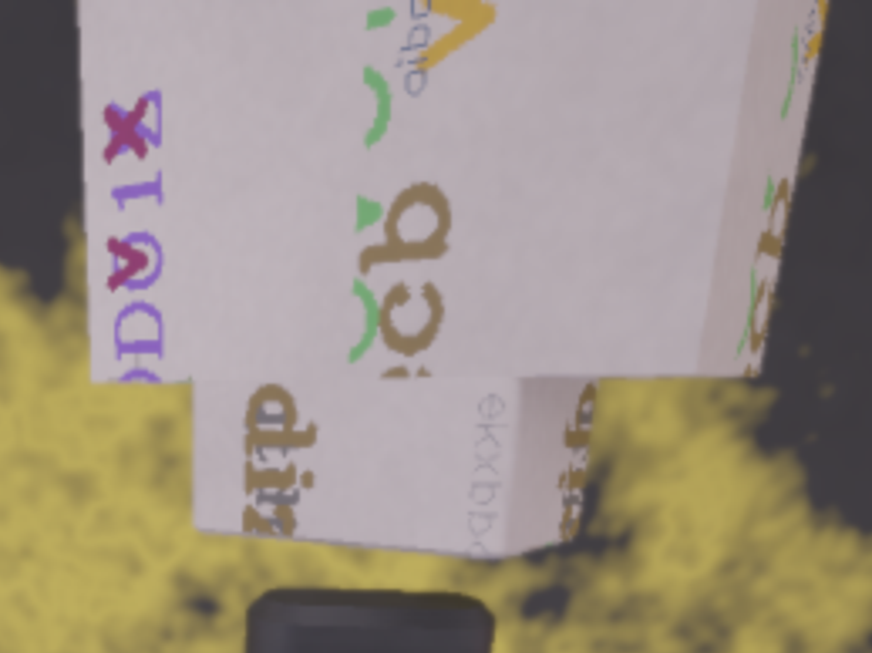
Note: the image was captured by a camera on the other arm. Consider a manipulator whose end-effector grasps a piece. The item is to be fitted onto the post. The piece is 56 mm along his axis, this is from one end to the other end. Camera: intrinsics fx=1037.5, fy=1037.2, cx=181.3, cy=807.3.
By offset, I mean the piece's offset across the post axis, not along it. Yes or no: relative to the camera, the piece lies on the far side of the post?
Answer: Yes
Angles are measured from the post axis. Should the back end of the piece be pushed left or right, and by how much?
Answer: Right, 2°
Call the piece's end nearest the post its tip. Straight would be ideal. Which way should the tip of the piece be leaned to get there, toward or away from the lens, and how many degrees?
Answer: Away from the lens, 3°
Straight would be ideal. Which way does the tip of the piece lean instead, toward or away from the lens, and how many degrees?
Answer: Toward the lens, 3°
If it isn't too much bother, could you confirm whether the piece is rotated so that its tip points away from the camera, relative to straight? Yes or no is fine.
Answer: No
